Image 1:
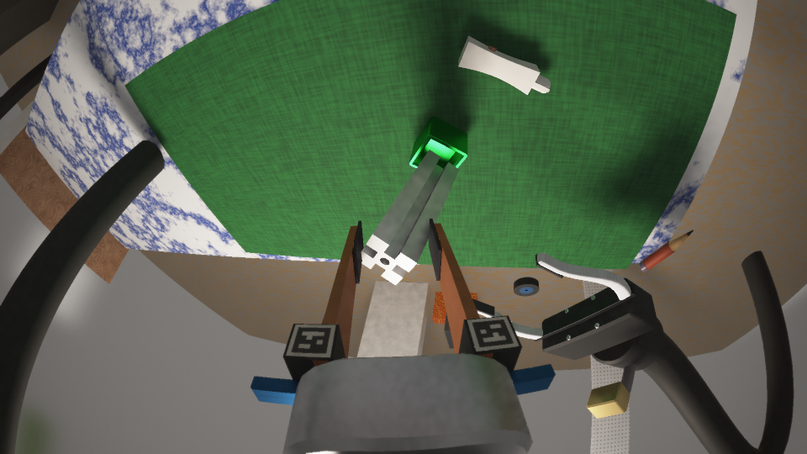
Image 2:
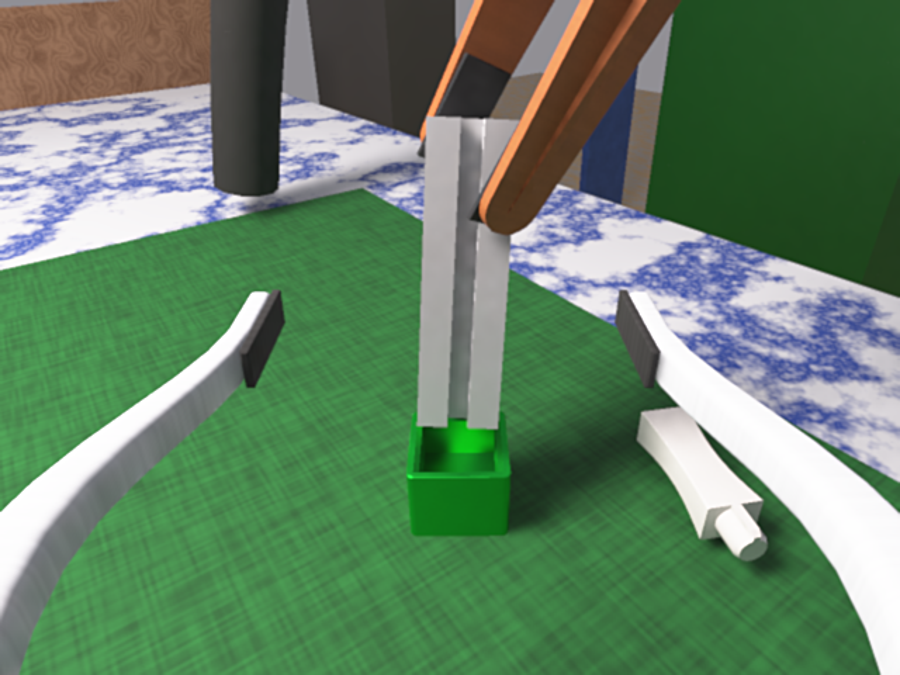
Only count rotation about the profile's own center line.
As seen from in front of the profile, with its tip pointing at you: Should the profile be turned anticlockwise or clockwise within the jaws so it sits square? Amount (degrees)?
Clockwise, 27°
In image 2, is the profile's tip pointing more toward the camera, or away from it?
Away
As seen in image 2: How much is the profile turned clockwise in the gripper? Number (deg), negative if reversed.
27
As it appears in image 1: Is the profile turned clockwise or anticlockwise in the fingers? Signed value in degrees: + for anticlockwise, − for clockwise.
-27
